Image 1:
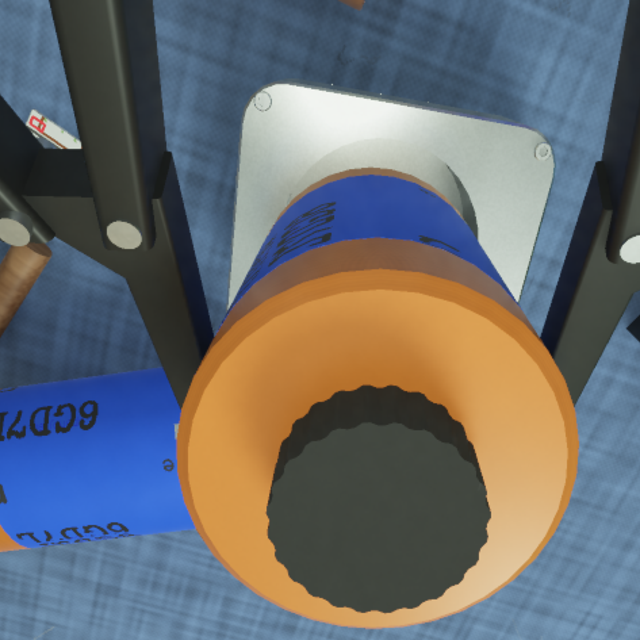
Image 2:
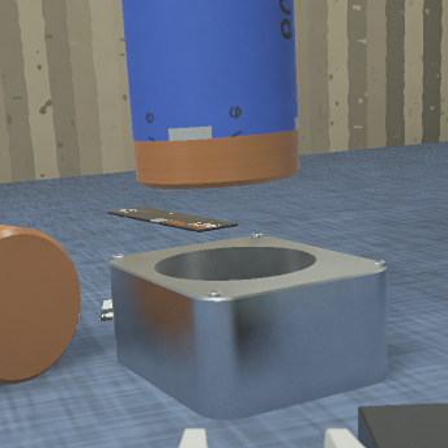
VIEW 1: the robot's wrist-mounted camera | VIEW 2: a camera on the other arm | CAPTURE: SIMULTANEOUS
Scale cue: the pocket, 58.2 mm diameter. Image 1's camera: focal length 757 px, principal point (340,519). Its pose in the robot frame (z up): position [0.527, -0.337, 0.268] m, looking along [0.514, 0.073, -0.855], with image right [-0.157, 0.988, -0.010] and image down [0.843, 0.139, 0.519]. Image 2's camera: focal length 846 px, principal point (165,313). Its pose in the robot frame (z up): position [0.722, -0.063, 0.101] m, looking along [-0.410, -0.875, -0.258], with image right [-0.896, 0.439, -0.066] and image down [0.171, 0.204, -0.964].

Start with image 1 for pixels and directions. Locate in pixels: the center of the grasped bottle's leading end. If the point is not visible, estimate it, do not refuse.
(368,286)
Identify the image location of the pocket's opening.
(378,249)
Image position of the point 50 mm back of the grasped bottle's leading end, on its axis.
(371,351)
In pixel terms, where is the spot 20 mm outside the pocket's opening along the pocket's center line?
(380,265)
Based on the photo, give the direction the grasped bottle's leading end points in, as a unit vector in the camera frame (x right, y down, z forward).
[0.02, -0.52, 0.85]
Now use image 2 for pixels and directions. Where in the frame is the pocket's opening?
(234,262)
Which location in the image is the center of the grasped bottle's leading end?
(217,179)
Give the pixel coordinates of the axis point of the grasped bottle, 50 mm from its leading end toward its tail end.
(209,29)
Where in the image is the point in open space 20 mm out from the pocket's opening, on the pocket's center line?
(231,206)
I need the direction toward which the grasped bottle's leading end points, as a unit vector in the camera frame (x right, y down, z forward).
[0.07, 0.97, 0.25]
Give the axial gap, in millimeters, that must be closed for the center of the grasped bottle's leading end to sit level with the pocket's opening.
30 mm
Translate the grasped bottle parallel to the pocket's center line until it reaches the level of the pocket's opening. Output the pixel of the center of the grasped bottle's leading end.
(222,262)
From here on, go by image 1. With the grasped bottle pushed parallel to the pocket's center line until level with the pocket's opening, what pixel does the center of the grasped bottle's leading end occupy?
(366,260)
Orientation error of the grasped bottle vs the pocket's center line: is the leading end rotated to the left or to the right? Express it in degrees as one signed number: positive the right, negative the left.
+0.7
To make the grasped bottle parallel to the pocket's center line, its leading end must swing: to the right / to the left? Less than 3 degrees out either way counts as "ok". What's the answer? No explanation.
ok
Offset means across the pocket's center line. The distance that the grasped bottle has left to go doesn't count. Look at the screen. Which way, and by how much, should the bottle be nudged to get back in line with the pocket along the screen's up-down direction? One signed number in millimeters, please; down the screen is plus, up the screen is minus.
-3 mm
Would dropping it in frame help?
No
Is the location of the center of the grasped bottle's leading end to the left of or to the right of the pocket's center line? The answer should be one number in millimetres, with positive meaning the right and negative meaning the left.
-3
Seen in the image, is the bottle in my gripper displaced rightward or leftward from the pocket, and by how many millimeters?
Leftward, 3 mm
